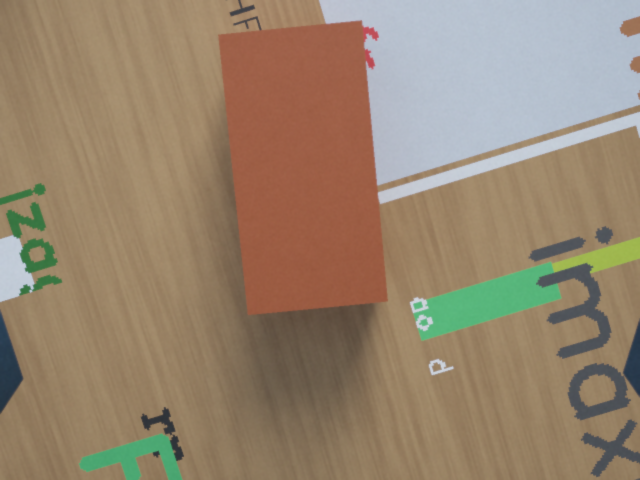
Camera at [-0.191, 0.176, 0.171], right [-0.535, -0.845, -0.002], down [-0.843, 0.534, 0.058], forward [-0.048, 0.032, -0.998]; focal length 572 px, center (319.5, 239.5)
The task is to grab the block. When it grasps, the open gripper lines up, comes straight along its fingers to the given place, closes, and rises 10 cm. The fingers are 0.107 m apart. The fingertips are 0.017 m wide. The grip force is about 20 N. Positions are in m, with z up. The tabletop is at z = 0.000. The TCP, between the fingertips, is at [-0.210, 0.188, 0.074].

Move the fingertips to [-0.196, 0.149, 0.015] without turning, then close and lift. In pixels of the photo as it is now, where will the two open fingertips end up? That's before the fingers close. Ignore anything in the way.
[217, 172] and [611, 168]

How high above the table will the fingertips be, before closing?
0.015 m

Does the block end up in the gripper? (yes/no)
yes

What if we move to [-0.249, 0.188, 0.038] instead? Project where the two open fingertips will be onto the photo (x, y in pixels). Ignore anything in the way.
[185, 444] and [636, 440]

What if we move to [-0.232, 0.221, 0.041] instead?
[22, 463] and [482, 458]

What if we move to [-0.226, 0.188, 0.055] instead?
[104, 384] and [624, 379]
